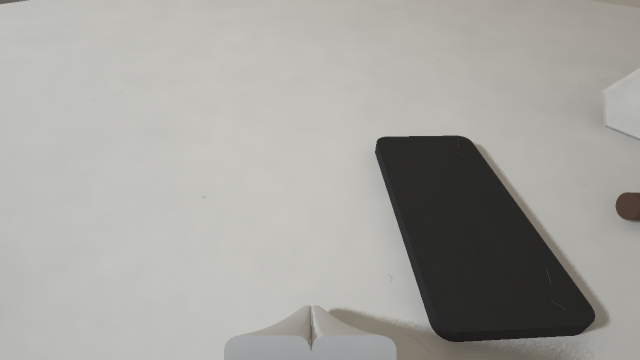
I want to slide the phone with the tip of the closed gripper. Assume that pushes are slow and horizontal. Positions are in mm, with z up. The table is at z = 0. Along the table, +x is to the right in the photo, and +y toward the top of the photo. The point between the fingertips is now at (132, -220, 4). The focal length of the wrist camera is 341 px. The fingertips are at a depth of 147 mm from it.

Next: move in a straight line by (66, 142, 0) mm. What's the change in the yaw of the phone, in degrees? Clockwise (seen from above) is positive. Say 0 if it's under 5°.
17

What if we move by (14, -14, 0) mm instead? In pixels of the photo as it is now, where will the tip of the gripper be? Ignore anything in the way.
(344, 351)

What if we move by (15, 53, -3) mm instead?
(339, 229)

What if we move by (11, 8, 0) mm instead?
(335, 300)
